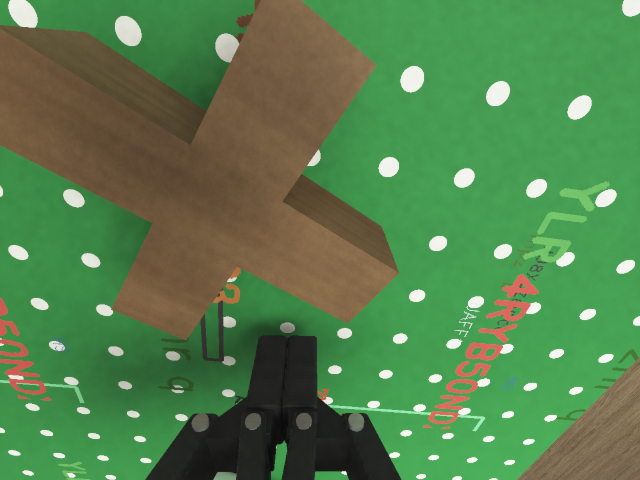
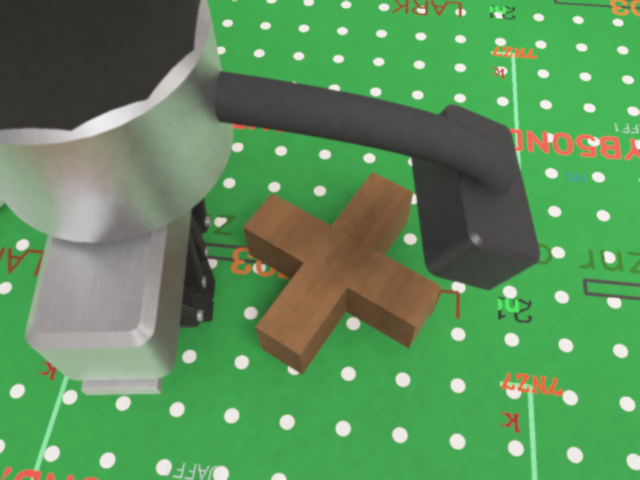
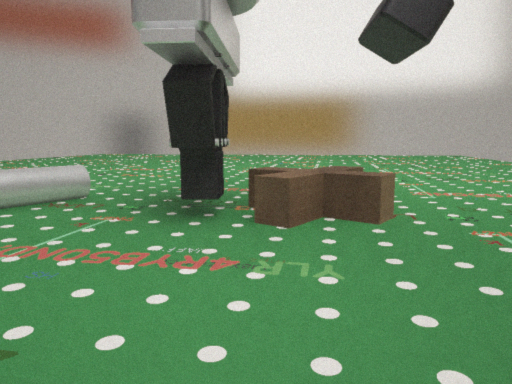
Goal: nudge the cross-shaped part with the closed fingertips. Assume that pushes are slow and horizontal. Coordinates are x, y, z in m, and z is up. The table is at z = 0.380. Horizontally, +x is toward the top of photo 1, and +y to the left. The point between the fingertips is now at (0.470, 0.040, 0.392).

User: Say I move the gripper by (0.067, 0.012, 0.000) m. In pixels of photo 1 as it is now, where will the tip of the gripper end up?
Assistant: (234, 199)

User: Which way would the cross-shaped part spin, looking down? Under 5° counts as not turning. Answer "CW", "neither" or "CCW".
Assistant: neither
